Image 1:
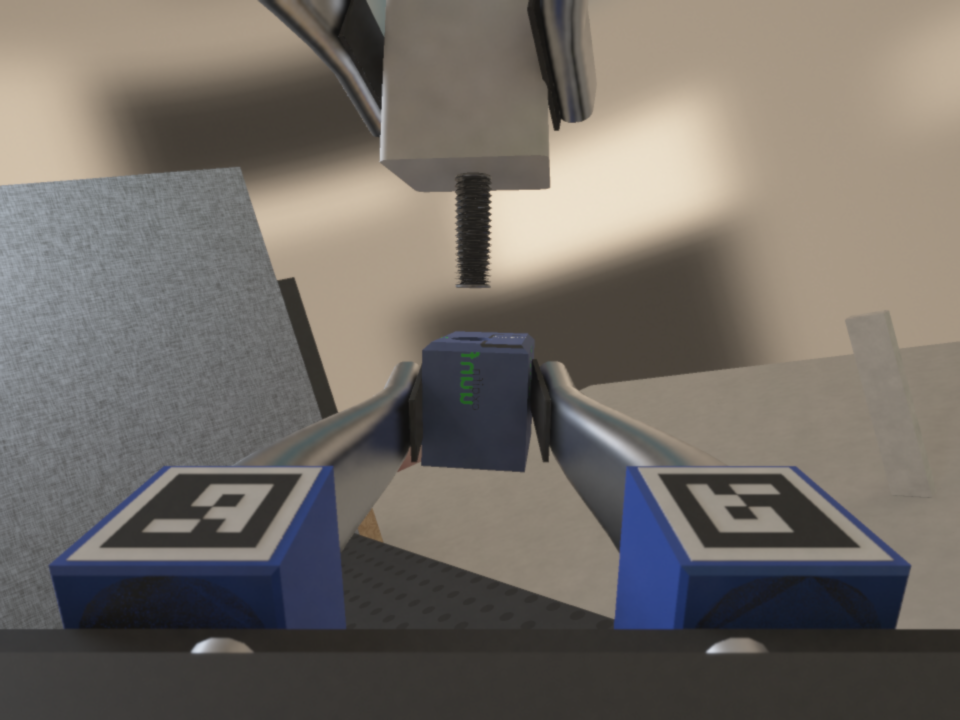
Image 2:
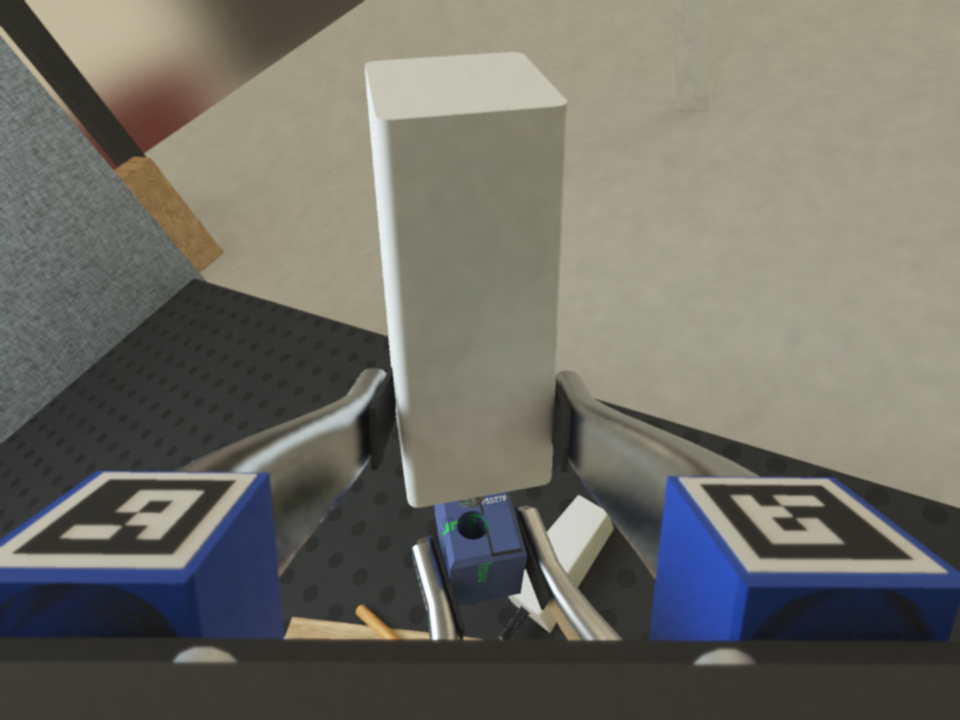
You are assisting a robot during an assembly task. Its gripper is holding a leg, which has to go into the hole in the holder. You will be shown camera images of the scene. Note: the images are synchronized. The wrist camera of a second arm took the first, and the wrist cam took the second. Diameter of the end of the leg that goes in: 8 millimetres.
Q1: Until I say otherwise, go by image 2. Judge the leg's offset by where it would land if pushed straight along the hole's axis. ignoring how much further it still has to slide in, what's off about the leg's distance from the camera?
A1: it's too far
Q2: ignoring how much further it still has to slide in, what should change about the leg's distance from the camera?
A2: make it closer
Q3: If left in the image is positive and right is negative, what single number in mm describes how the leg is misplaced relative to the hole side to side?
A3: +1 mm
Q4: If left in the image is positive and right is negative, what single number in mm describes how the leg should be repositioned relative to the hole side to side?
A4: -1 mm
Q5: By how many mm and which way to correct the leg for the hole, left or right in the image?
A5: 1 mm right
